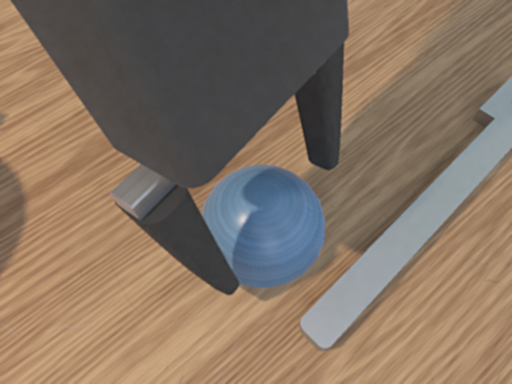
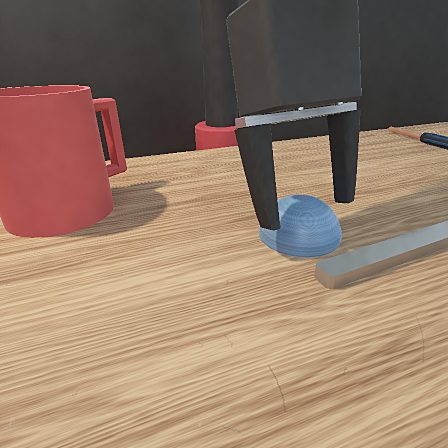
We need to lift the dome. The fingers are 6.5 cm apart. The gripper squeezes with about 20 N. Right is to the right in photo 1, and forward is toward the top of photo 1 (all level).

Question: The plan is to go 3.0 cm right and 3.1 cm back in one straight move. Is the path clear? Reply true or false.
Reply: true
